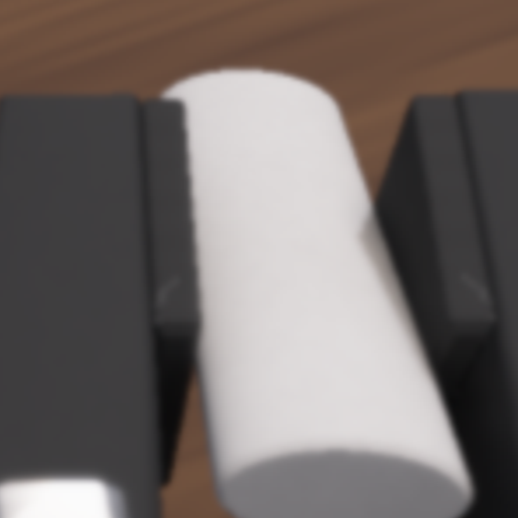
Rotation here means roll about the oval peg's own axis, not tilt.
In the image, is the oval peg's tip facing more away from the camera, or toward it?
away

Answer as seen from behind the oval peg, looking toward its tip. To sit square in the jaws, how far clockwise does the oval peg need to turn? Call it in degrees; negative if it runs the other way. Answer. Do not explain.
-5

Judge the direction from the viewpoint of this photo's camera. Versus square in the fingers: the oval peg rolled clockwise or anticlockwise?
clockwise

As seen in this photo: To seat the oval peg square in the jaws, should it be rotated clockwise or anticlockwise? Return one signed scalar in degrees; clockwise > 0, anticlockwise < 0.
-5

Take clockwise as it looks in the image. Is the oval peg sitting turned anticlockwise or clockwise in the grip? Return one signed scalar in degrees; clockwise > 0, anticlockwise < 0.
+5
